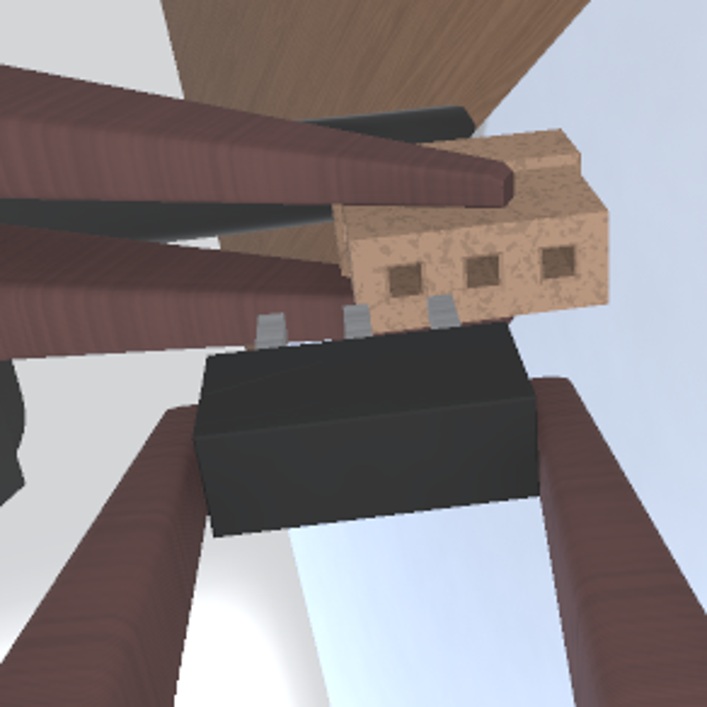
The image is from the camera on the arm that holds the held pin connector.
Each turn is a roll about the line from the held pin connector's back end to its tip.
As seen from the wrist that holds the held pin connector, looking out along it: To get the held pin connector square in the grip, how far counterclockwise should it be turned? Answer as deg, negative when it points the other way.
0
